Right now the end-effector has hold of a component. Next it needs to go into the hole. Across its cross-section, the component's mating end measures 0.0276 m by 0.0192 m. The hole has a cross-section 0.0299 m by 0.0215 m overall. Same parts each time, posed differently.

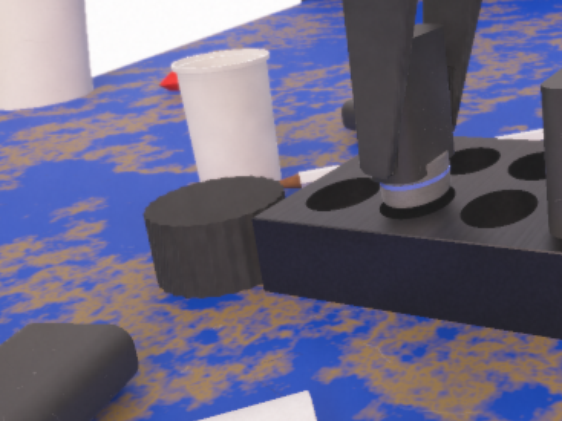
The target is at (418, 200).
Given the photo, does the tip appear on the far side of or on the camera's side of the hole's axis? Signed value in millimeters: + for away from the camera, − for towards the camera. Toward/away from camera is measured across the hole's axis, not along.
0
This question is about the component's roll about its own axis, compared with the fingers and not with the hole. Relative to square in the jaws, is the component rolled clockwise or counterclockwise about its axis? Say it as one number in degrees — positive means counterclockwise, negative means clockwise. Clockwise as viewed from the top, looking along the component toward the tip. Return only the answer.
0.0
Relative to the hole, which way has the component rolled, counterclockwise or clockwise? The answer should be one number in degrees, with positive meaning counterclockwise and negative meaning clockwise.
0.0
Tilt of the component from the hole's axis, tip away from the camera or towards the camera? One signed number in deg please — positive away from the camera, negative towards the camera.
0.0
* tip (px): (417, 191)
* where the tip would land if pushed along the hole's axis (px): (418, 200)

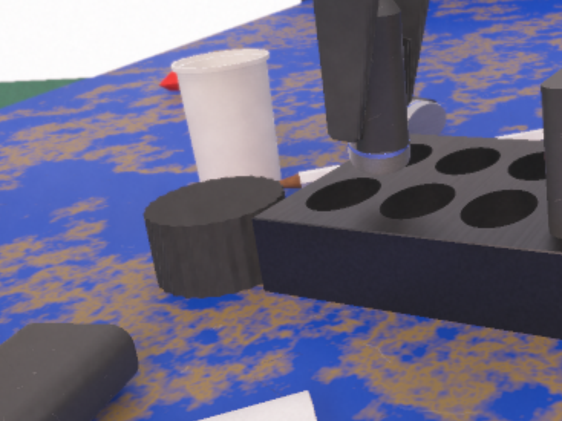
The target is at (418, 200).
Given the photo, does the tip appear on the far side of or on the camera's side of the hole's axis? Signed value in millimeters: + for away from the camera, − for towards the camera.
11
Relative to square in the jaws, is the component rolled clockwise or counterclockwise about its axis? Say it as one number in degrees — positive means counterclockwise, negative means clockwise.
29.3
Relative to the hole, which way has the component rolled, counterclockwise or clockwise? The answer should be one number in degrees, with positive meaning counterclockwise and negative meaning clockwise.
37.3
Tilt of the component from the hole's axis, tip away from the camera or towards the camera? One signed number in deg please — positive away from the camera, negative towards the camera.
5.8
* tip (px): (380, 157)
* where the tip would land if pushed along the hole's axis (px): (384, 191)

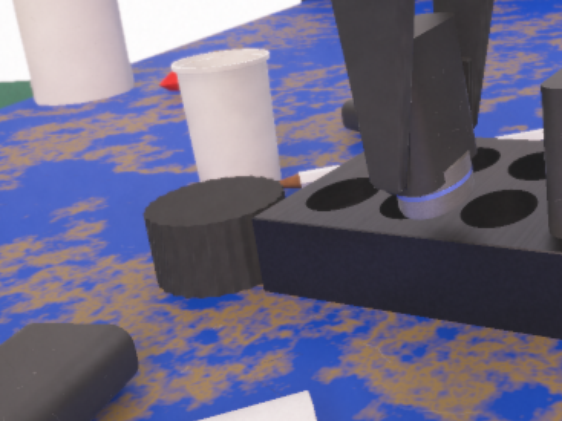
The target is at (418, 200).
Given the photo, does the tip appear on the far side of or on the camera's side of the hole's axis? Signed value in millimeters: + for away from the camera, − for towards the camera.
-19
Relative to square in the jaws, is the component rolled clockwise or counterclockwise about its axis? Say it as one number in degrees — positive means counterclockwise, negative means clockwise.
0.0
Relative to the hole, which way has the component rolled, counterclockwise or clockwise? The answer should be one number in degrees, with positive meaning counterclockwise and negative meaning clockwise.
-3.7
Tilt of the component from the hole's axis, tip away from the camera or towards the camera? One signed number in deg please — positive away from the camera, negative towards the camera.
3.9
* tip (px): (438, 197)
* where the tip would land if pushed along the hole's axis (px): (440, 221)
